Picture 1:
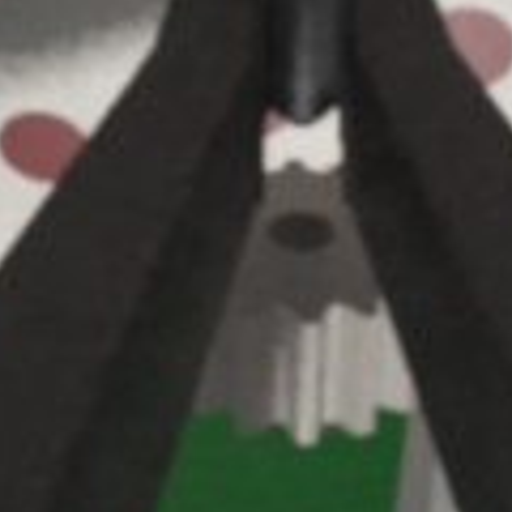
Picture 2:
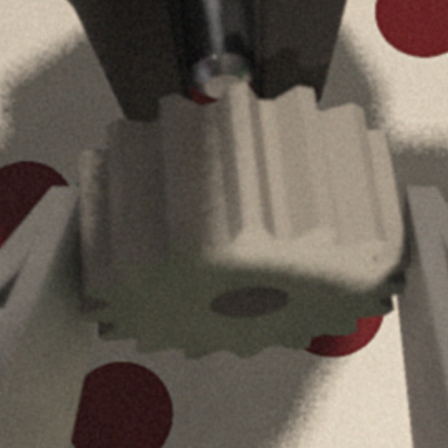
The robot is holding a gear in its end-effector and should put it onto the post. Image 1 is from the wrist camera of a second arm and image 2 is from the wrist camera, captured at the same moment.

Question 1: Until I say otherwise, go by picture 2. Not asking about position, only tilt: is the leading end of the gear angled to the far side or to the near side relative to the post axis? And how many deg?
Near side, 2.4°
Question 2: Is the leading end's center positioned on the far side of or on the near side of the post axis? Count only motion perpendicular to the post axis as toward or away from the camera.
Near side
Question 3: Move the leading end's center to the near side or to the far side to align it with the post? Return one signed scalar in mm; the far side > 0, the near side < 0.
+1.9
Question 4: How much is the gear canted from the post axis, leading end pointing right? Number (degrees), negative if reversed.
+1.7
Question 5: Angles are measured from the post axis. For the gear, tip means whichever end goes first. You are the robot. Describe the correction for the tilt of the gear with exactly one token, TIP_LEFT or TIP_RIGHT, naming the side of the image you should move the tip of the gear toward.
TIP_LEFT
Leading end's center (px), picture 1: (301, 230)
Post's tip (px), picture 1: (302, 119)
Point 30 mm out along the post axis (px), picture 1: (301, 313)
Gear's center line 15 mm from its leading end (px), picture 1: (298, 323)
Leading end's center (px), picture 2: (236, 175)
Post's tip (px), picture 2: (223, 86)
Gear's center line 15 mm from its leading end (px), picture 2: (247, 283)
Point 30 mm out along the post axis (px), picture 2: (251, 281)
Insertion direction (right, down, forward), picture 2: [-0.15, -0.88, 0.46]
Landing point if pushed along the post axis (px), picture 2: (222, 78)
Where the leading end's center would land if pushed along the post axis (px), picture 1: (301, 125)
